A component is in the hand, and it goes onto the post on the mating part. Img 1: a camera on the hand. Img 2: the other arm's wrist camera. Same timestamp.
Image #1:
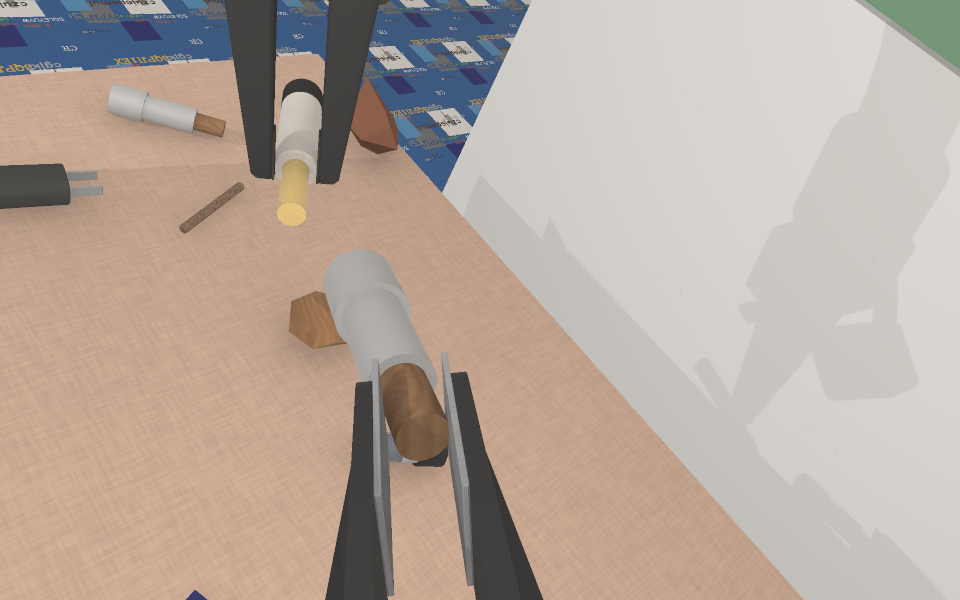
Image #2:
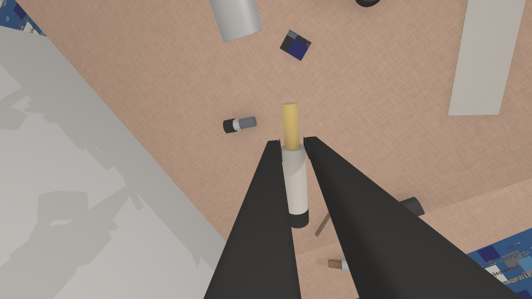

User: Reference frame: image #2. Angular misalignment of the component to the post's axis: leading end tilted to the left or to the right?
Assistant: Right
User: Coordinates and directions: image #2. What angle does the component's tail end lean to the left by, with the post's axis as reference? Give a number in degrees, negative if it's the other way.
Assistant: 9
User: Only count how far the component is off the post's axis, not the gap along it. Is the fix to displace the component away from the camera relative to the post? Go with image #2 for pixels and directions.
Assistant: Yes
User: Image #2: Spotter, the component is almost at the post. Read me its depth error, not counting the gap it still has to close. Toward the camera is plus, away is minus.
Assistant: +3.7 mm
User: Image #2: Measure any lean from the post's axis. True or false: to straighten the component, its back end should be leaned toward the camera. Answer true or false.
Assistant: false
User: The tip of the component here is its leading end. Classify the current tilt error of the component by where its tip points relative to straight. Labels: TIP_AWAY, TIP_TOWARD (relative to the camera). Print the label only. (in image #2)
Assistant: TIP_AWAY
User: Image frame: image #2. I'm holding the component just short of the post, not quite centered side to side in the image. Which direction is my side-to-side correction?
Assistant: Rightward.
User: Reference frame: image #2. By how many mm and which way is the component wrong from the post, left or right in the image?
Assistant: 19.5 mm left
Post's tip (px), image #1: [291, 214]
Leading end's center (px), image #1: [358, 281]
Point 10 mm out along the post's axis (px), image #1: [289, 234]
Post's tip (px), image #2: [289, 103]
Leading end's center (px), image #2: [242, 35]
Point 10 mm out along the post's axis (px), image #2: [288, 83]
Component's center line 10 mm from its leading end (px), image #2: [235, 10]
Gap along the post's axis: 33.1 mm
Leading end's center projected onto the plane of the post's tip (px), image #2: [252, 108]
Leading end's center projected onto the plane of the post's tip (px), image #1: [357, 209]
